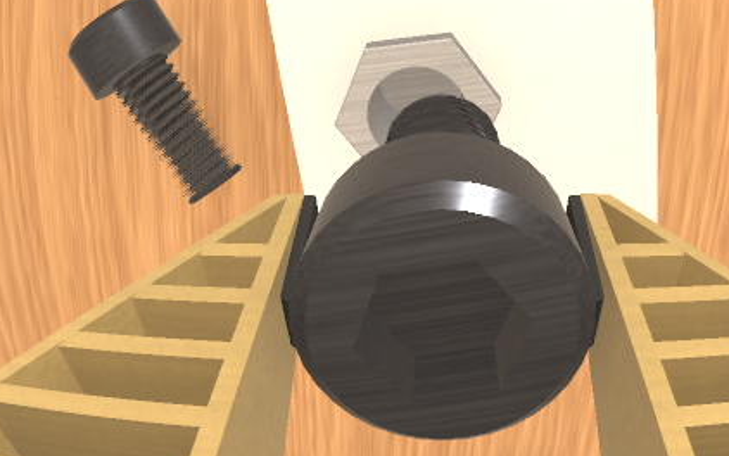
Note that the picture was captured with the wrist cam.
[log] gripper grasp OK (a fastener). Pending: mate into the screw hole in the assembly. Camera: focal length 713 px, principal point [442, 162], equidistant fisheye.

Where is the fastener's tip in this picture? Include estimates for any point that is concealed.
[442, 147]
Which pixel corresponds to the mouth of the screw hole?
[417, 115]
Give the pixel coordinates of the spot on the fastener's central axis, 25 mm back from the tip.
[442, 202]
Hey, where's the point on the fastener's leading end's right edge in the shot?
[494, 151]
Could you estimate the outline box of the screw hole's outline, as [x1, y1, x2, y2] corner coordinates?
[367, 66, 467, 162]
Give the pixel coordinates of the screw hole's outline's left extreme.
[367, 111]
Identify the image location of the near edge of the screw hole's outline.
[420, 66]
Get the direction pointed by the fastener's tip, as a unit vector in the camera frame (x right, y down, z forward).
[0.00, -0.33, 0.94]
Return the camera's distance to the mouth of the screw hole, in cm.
15.0 cm
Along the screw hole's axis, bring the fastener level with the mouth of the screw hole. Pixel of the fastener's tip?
[443, 101]
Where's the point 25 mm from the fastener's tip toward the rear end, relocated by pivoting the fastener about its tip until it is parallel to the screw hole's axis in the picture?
[440, 210]
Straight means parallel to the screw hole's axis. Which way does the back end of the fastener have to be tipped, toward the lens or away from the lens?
Away from the lens
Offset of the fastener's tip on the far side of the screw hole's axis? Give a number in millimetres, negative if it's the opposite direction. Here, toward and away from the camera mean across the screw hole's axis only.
-3.6
